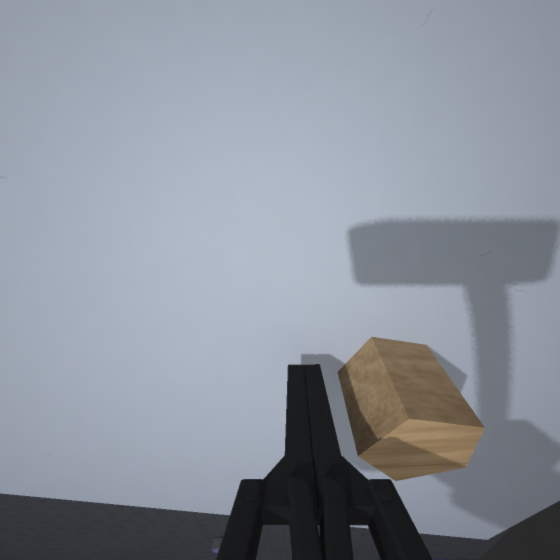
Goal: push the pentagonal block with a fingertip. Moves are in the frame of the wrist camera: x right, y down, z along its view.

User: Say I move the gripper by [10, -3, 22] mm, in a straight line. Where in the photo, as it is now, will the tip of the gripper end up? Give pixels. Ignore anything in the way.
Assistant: [316, 355]

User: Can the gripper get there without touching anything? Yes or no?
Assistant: No
